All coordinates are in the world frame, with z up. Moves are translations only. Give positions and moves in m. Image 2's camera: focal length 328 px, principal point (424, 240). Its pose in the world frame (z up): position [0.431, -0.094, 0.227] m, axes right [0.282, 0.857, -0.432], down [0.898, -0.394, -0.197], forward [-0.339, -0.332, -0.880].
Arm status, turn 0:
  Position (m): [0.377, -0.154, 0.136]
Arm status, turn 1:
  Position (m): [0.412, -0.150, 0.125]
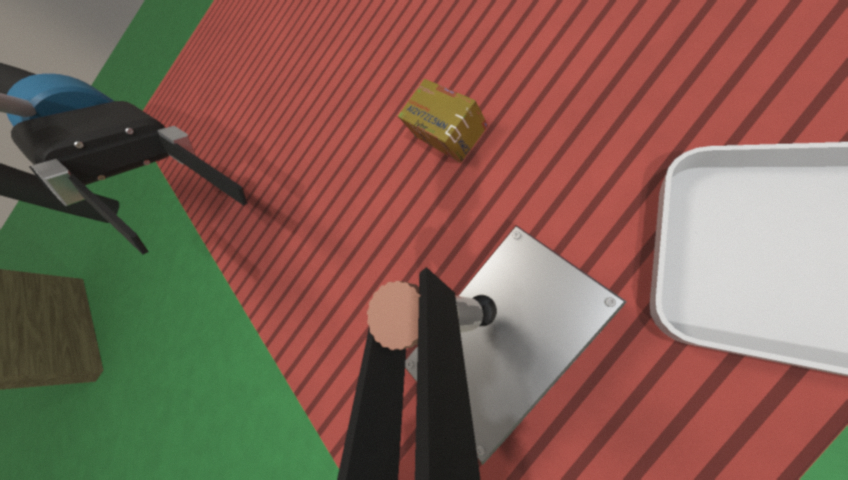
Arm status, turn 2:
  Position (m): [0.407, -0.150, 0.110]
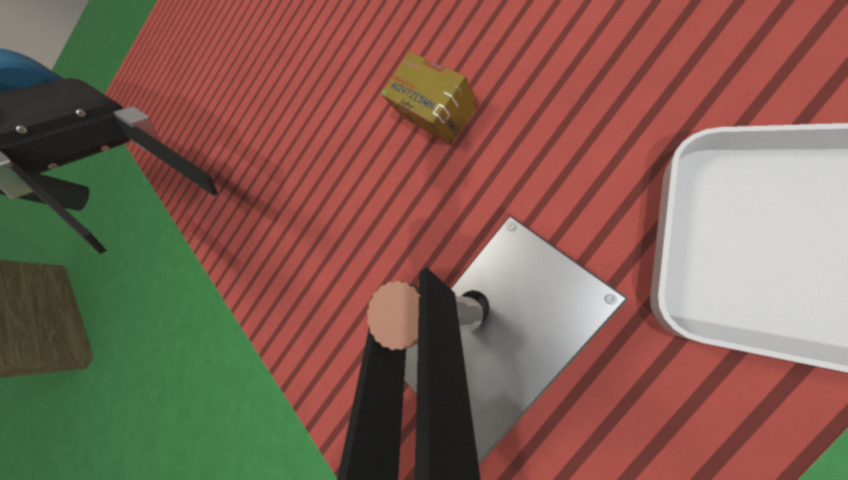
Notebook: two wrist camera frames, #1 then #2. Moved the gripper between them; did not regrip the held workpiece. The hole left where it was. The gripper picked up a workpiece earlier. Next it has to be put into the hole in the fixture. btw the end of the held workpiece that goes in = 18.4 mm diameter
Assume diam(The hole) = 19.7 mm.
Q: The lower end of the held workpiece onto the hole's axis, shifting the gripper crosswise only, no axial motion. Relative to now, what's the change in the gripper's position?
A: [-0.004, 0.002, 0.000]
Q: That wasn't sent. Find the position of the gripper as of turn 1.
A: [0.412, -0.150, 0.125]
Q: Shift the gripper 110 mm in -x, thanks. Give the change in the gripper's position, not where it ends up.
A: [-0.110, 0.000, 0.000]
